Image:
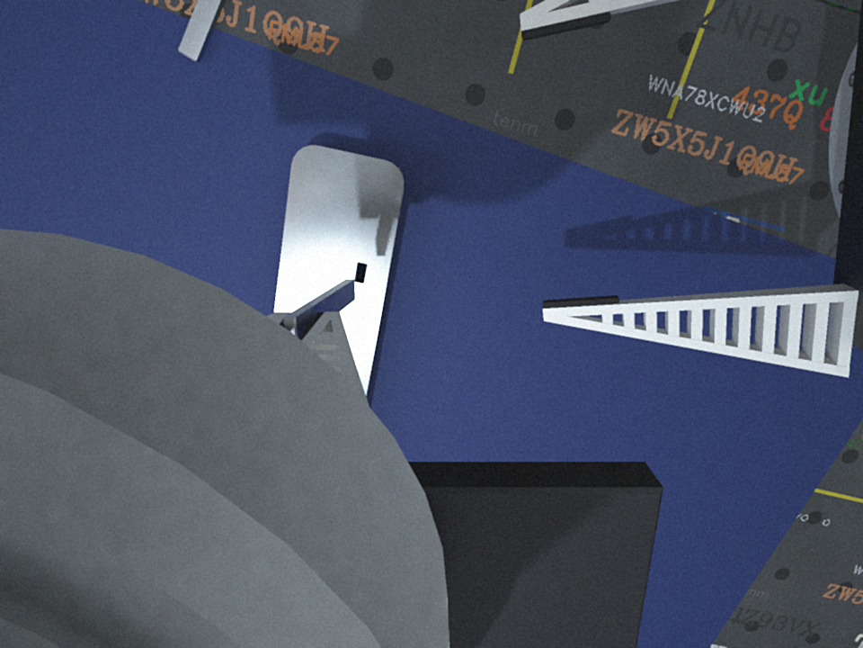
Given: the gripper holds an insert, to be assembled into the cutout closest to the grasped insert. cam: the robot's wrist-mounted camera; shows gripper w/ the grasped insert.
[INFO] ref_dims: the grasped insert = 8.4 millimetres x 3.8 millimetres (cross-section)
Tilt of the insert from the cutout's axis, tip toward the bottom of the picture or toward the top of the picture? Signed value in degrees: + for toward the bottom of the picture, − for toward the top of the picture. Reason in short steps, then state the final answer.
Tip at (350, 289)
50 mm back along its center line: (296, 326)
If it were straight, that would be at (324, 328)
The difference has a component of 0.9 px toward the top of the picture
At about 3.25 px/mm, that's 0.9 / 3.25 = 0.3 mm
Its back end leans asin(0.3 / 50) = 0° that way
So: 0

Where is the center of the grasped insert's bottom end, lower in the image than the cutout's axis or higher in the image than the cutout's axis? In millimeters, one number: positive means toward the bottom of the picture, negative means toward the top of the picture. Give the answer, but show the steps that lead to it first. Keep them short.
Tip at (350, 289), cutout at (360, 272)
Gap along the axis ≈ 33.3 mm
Pushed straight in, it lands at (362, 272)
Its miss has a component of 0.5 px toward the top of the picture
Scale that way ≈ 2.17 px/mm
Offset = 0.5 / 2.17 = 0.2 mm
So: -0.2

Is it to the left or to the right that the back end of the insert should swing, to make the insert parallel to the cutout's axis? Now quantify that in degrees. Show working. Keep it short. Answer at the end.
Tip at (350, 289)
50 mm back along its center line: (296, 326)
If it were straight, that would be at (324, 328)
The difference has a component of 28.5 px to the left
At about 3.4 px/mm, that's 28.5 / 3.4 = 8.4 mm
Its back end leans asin(8.4 / 50) = 10° that way, so its tip points to the right
So: right, 10°

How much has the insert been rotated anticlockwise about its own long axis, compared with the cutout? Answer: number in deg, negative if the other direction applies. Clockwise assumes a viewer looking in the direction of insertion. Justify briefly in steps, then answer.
Across its tip, its midline runs from (350, 279) to (351, 298)
Matched to the cutout, that would run from (352, 279) to (349, 298)
So it's rolled about 12° anticlockwise
So: +12
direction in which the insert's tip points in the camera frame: [0.17, -0.29, 0.94]
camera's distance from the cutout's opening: 22.8 cm
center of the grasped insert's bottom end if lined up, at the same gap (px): (349, 289)
